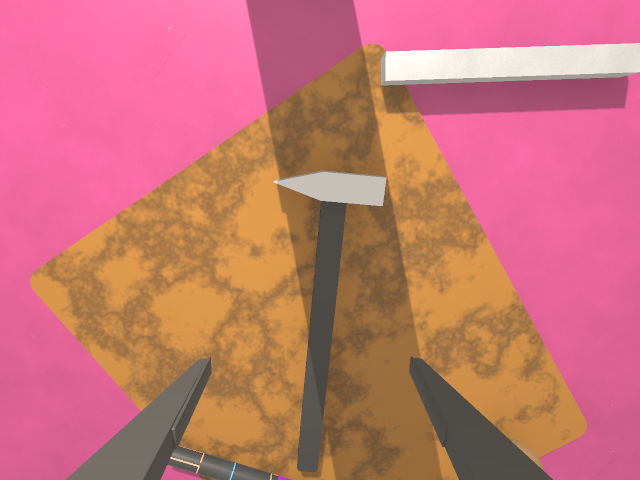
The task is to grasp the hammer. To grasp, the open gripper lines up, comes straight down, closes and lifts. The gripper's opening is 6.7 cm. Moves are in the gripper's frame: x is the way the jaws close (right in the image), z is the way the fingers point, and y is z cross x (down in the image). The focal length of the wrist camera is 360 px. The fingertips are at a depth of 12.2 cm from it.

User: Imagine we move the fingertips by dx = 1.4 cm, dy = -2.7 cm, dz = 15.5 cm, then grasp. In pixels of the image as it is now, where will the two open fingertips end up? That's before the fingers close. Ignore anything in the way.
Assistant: [285, 212] and [375, 213]

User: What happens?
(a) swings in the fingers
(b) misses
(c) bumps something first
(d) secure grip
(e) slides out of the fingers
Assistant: d

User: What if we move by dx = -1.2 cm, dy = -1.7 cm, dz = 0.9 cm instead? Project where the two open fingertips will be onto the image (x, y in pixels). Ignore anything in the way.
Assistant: [181, 306] and [372, 306]

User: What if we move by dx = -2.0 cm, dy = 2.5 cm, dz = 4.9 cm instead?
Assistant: [200, 353] and [339, 353]

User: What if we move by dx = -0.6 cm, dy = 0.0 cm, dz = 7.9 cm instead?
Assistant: [239, 282] and [361, 283]
